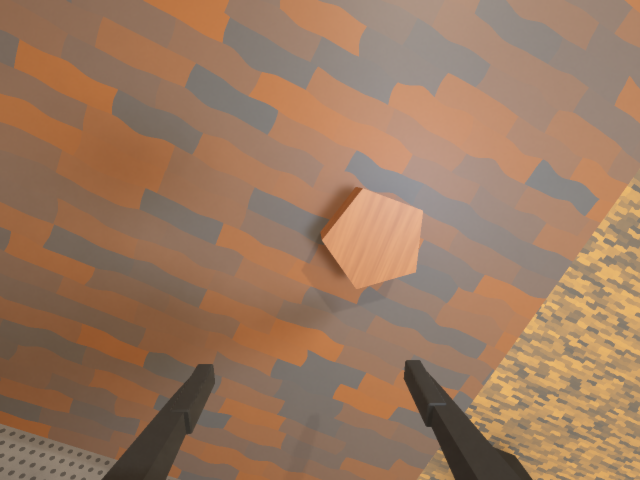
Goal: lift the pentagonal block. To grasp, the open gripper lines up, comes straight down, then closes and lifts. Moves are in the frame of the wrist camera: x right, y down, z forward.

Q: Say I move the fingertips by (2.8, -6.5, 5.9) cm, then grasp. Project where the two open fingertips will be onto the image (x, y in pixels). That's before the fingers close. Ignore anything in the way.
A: (290, 235) and (417, 234)

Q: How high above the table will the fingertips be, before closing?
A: 1.4 cm

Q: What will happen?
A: It's held firmly, and lifts cleanly.

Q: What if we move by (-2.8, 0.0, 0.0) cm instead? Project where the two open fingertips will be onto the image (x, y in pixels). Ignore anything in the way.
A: (154, 373) and (345, 369)

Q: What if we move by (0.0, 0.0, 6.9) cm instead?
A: (252, 325) and (374, 323)

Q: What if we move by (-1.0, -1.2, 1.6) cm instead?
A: (206, 335) and (375, 332)

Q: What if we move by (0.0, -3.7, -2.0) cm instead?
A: (193, 304) and (420, 301)
